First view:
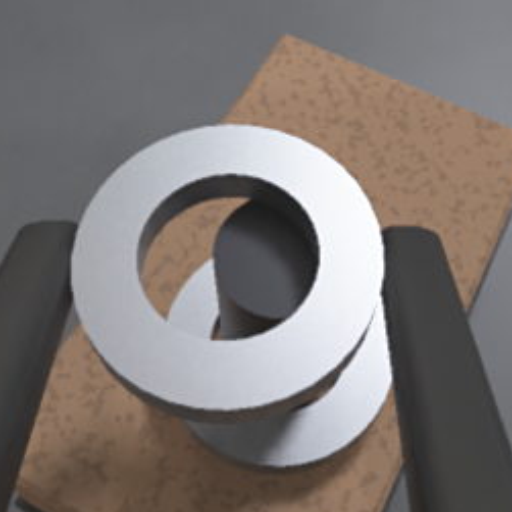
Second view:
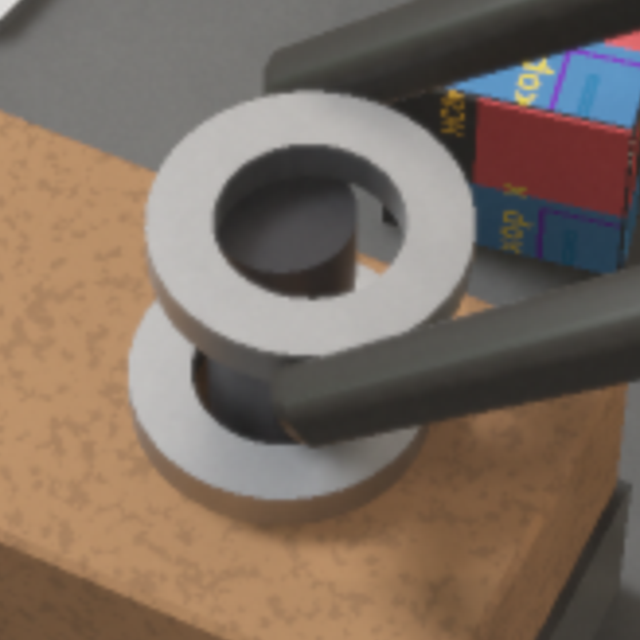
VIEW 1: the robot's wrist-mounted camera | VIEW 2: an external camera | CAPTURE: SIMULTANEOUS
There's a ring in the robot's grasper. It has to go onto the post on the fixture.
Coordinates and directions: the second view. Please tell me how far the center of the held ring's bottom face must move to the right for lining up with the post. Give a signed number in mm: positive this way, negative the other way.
-2.7

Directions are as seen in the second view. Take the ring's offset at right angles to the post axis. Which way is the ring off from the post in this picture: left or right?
right

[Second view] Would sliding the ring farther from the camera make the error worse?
No

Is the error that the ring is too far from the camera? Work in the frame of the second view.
No

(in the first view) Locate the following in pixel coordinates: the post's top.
(281, 252)

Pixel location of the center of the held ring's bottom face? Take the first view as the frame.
(230, 273)

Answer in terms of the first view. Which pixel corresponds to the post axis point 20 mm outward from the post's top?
(284, 150)

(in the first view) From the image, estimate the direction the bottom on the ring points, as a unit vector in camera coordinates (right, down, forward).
[-0.04, 0.58, 0.81]

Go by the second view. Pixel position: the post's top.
(280, 210)

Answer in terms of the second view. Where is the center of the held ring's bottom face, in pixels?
(309, 252)

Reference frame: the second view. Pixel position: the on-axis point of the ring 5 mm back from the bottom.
(309, 221)

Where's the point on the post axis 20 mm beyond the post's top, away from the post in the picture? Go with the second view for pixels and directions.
(280, 79)

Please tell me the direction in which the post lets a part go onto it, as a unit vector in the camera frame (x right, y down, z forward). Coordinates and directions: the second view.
[0.03, 0.63, 0.77]

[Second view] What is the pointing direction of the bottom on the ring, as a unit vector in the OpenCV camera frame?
[0.03, 0.64, 0.77]

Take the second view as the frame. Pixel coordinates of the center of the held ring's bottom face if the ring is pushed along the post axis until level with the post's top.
(309, 254)

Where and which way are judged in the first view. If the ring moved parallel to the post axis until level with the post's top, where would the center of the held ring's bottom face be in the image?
(230, 274)
